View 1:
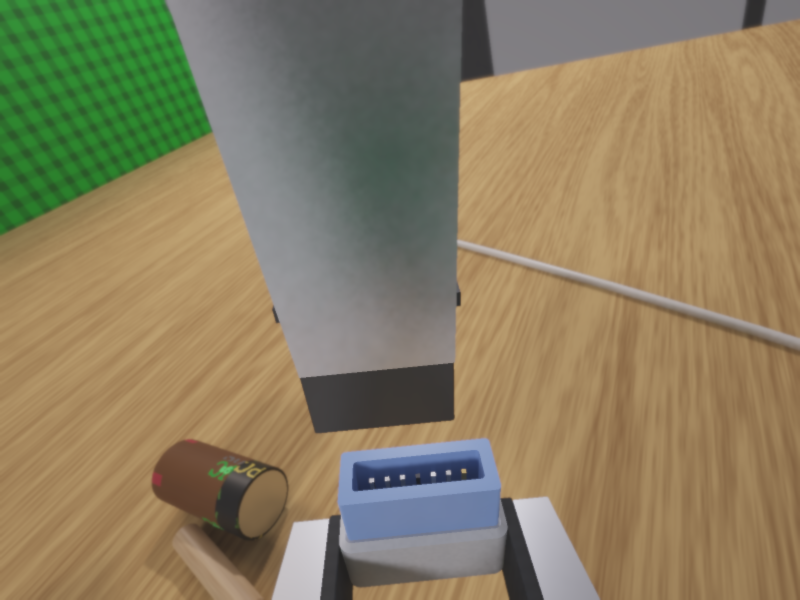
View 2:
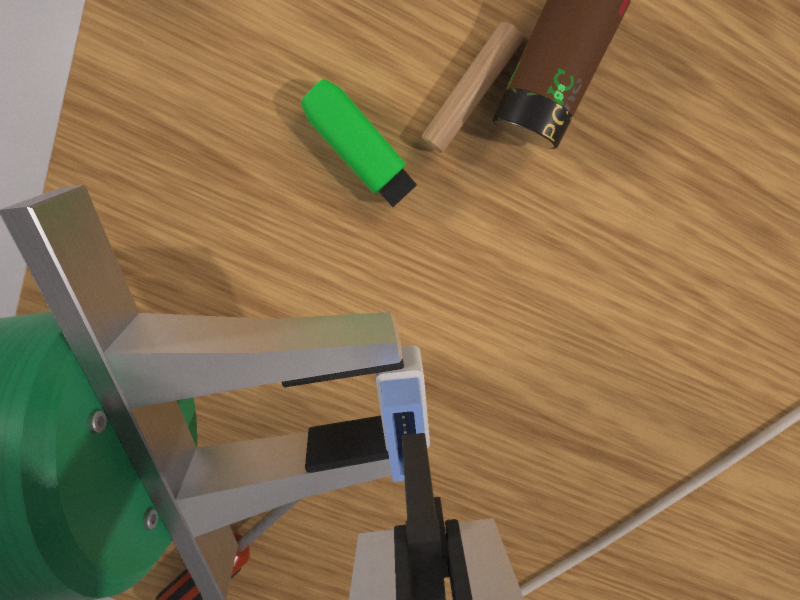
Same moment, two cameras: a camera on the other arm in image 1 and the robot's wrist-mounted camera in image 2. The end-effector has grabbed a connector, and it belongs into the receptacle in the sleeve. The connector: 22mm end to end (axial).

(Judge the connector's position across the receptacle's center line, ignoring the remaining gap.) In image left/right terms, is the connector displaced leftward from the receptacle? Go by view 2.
No
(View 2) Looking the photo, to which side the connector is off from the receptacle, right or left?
Right
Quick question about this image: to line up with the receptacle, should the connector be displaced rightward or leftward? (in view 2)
It should be displaced leftward.
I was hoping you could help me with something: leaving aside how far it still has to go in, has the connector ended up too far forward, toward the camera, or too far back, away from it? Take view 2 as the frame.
forward
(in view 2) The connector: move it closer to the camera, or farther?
Farther
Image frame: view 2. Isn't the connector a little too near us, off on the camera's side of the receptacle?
Yes
